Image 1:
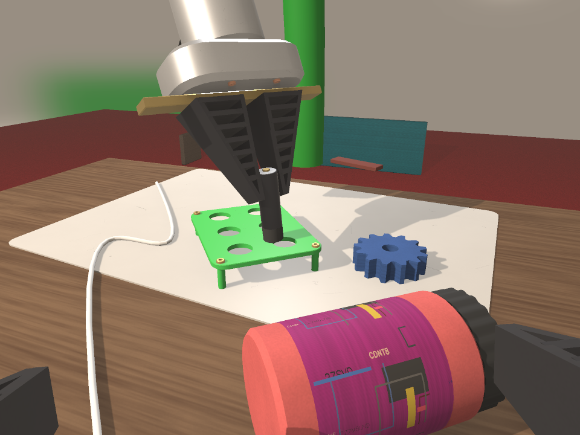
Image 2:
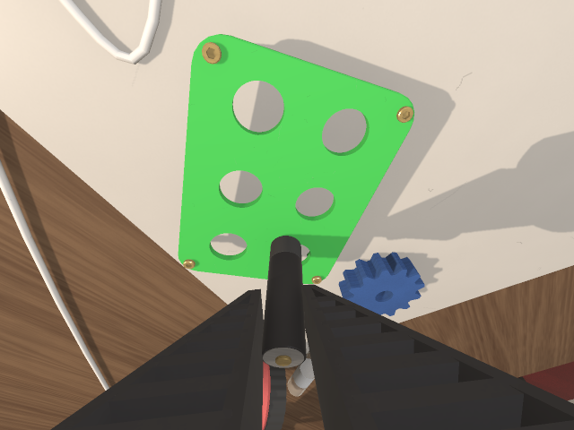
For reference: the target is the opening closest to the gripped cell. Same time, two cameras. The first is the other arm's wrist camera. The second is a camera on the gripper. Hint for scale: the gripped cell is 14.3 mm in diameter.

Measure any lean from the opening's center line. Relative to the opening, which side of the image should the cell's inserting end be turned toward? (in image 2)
Left
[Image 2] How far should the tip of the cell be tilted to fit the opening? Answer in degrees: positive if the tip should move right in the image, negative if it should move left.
-5.6°
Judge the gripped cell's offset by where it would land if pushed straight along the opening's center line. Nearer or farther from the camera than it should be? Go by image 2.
nearer
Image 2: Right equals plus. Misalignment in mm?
-3 mm
